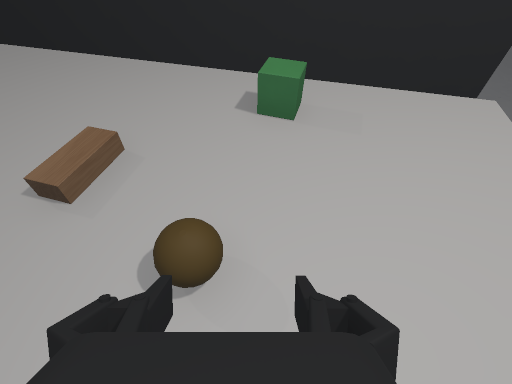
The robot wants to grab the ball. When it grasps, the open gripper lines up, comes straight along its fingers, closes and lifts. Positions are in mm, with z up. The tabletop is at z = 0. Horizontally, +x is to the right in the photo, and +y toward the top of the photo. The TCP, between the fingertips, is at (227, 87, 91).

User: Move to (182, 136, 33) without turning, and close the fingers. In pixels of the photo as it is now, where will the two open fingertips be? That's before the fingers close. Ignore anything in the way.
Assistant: (145, 263) and (226, 263)

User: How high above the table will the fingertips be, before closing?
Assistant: 33 mm

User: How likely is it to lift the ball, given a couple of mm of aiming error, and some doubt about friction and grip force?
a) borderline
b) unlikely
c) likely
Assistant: c

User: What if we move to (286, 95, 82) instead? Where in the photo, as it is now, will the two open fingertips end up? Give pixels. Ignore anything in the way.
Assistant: (278, 287) and (390, 288)

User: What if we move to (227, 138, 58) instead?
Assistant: (195, 244) and (283, 245)
